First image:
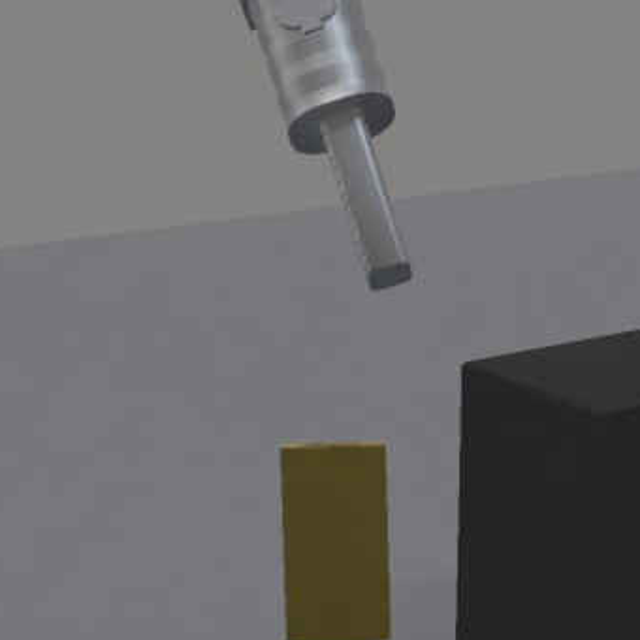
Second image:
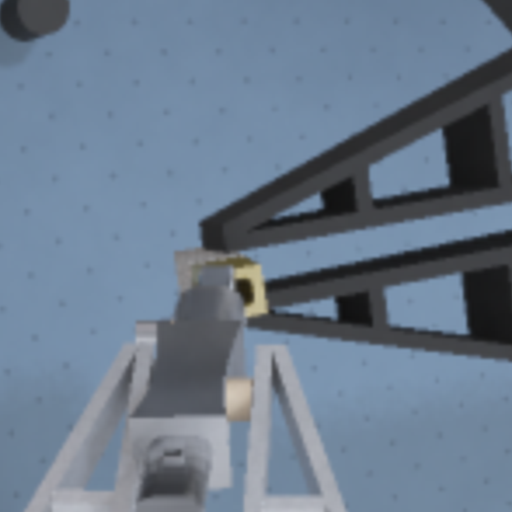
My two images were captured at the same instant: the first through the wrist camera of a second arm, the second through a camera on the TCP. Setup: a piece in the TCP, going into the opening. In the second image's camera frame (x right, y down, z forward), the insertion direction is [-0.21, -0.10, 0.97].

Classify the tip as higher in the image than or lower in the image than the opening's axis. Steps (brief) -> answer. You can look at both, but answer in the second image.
Tip at (218, 276), opening at (235, 293)
Gap along the axis ≈ 10.5 mm
Pushed straight in, it lands at (206, 267)
Its miss has a component of 27.0 px toward the top of the picture
Scale that way ≈ 7.75 px/mm
Offset = 27.0 / 7.75 = 3.5 mm
Answer: Higher

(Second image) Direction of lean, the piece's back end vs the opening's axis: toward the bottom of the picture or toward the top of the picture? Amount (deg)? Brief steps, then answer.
Tip at (218, 276)
50 mm back along its center line: (173, 489)
If it were straight, that would be at (302, 337)
The difference has a component of 154.5 px toward the bottom of the picture
At about 10.7 px/mm, that's 154.5 / 10.7 = 14.4 mm
Its back end leans asin(14.4 / 50) = 17° that way, so its tip points toward the top of the picture
Answer: 17° down

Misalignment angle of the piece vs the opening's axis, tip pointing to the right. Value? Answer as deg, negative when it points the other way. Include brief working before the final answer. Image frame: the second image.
Tip at (218, 276)
50 mm back along its center line: (173, 489)
If it were straight, that would be at (302, 337)
The difference has a component of 123.9 px to the left
At about 10.79 px/mm, that's 123.9 / 10.79 = 11.5 mm
Its back end leans asin(11.5 / 50) = 13° that way, so its tip points to the right
Answer: +13

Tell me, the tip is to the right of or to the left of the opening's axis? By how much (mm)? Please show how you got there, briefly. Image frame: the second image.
Tip at (218, 276), opening at (235, 293)
Gap along the axis ≈ 10.5 mm
Pushed straight in, it lands at (206, 267)
Its miss has a component of 28.9 px to the left
Scale that way ≈ 7.71 px/mm
Offset = 28.9 / 7.71 = 3.7 mm
Answer: 3.7 mm left

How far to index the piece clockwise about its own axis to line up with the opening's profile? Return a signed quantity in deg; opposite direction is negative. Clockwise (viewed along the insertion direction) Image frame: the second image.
-4

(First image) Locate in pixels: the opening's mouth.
(332, 444)

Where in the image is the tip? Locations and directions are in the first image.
(390, 277)

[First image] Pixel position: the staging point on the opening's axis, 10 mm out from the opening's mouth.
(328, 283)

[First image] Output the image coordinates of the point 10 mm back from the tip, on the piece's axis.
(345, 136)

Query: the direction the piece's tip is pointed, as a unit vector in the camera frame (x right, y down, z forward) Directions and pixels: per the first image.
[0.29, 0.94, -0.20]

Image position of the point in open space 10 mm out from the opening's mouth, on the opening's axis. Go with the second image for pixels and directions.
(248, 303)

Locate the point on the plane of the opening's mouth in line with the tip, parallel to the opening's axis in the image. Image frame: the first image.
(394, 440)

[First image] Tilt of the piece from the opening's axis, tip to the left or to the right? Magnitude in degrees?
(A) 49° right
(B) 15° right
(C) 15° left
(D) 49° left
B

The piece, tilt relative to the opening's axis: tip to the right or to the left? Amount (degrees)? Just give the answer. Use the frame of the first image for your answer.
15° right
